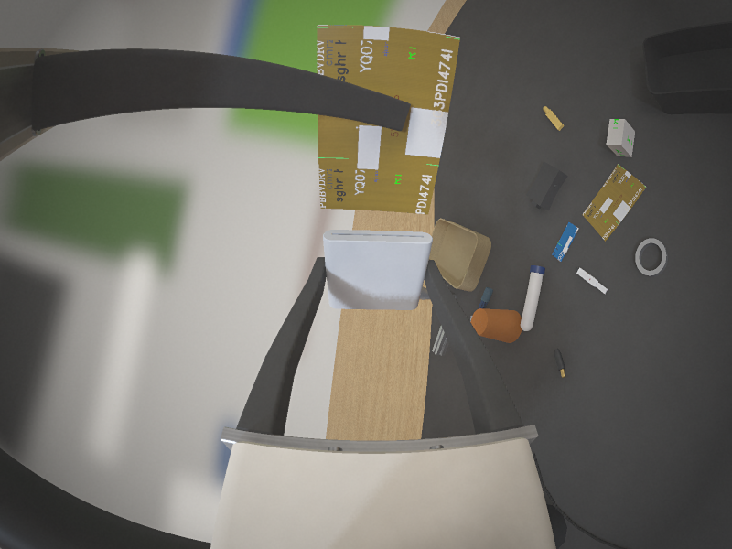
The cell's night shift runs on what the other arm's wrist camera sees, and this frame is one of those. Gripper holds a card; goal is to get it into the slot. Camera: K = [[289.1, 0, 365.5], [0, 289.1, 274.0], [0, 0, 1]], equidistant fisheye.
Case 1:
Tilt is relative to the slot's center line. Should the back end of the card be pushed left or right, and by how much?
Left, 2°
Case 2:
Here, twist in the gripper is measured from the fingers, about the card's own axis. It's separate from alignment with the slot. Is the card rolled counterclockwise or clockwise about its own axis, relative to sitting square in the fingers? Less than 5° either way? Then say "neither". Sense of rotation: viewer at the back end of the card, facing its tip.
clockwise
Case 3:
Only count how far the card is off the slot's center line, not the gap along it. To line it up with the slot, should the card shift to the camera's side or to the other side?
the other side
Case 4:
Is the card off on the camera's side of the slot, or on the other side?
the camera's side
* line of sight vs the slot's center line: 54°
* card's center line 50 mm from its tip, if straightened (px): (379, 110)
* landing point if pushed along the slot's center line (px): (372, 249)
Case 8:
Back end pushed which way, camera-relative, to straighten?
Away from the camera.
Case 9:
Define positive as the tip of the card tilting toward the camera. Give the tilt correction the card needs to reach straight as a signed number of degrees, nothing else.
2
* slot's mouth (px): (378, 235)
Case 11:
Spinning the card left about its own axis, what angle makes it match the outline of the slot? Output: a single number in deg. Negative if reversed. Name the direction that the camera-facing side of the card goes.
-1
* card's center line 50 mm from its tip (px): (383, 111)
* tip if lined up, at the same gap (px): (380, 197)
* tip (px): (374, 210)
